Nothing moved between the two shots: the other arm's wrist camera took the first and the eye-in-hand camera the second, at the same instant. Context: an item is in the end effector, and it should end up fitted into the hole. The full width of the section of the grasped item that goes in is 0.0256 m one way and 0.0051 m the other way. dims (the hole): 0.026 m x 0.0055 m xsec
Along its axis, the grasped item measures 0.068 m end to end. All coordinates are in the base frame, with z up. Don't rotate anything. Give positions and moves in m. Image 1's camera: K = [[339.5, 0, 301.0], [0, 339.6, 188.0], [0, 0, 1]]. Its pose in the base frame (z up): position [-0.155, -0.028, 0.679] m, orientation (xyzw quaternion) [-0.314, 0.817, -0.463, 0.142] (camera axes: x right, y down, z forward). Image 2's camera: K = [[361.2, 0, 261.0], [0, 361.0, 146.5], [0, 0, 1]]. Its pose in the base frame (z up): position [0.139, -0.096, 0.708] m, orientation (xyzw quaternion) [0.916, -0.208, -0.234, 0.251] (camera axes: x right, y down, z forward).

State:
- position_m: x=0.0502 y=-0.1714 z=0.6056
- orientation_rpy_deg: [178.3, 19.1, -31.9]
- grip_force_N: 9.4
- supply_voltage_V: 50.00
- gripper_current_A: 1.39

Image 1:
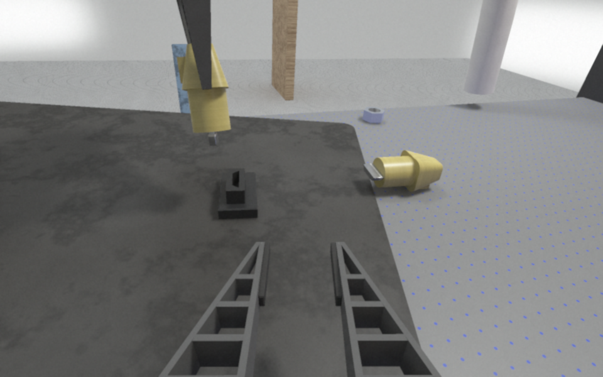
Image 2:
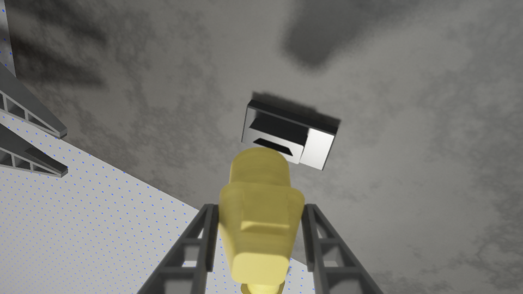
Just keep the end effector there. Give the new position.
x=0.0502 y=-0.1714 z=0.6056
